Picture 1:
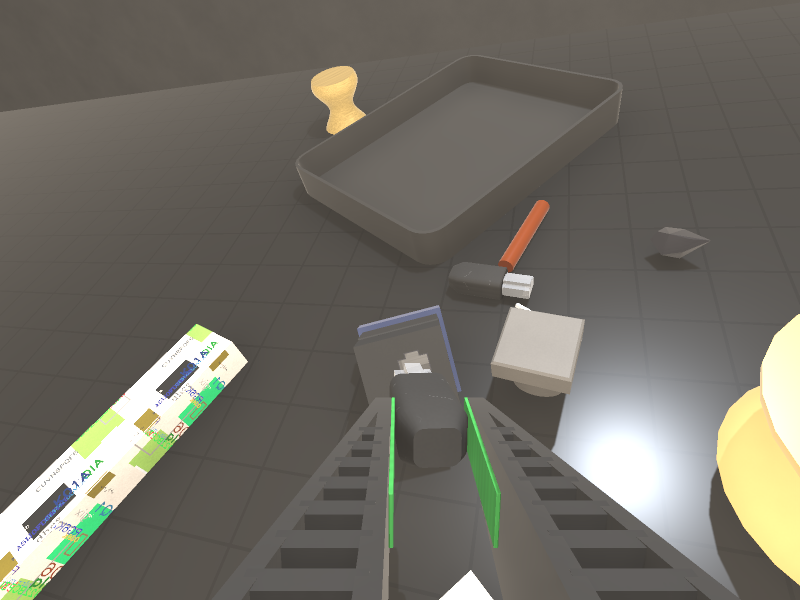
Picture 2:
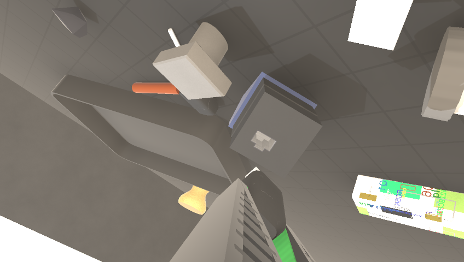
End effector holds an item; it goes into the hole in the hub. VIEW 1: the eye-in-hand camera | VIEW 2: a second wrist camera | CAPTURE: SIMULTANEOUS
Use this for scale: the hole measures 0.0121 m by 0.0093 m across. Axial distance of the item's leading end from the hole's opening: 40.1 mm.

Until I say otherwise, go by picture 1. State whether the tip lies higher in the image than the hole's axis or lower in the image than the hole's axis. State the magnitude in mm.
Higher, 4.4 mm

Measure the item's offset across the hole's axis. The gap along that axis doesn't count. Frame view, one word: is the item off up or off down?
up

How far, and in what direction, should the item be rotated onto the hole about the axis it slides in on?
15 degrees counterclockwise

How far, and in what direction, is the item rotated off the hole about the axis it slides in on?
15 degrees clockwise

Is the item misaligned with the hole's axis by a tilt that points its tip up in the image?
Yes

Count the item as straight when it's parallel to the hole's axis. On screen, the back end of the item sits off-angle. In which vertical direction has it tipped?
Down
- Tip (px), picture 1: (411, 379)
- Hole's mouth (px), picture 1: (414, 365)
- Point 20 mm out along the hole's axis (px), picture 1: (414, 377)
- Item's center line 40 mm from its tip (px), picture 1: (432, 434)
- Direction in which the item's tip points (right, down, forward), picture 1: [-0.09, -0.16, 0.98]
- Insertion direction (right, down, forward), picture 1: [0.04, -0.08, 1.00]
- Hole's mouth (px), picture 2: (263, 140)
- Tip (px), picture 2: (259, 180)
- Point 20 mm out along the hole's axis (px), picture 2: (264, 155)
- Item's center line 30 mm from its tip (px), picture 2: (257, 207)
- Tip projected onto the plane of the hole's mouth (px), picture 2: (259, 146)
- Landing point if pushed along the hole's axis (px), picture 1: (412, 355)

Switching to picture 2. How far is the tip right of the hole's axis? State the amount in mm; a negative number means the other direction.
-2.7

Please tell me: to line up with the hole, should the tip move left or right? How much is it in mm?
Right, 2.7 mm

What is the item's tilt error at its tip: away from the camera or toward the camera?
The tip is off by 9° away from the camera.

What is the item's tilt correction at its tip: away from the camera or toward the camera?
The tip needs 9° toward the camera.
